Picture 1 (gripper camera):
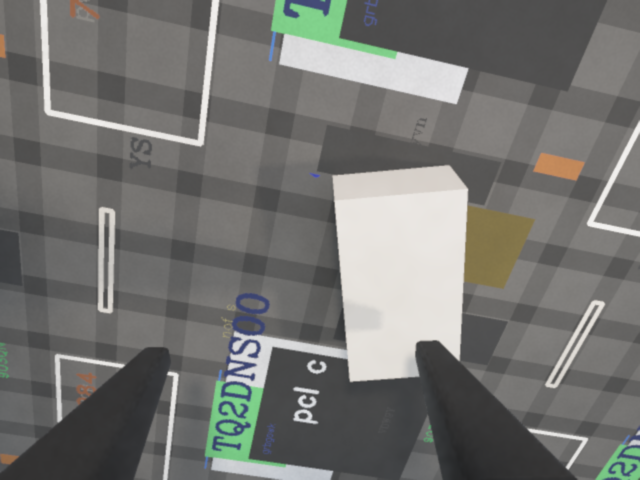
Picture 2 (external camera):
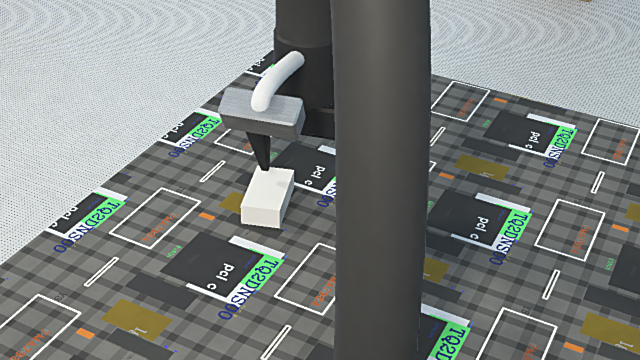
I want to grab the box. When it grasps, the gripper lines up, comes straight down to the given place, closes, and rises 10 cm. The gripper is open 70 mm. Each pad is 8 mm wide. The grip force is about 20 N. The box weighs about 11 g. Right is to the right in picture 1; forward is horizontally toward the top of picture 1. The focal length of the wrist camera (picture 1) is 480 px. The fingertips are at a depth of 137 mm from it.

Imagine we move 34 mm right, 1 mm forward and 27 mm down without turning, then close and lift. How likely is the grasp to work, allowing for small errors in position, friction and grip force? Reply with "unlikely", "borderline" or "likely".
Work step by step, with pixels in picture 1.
Open fingertips: [293, 299] and [502, 293]
Their height above the table: 5 mm
Way in: clear.
The fingers overlap it by 15 mm from their tips.
Width at the pads: 35 mm
Once gripped, the pads press on it head-on.
Weight: about 11 g
Center of mass: [397, 277], 11 mm horizontally from the middle of where it's gripped
The pads can hold that.
Answer: likely
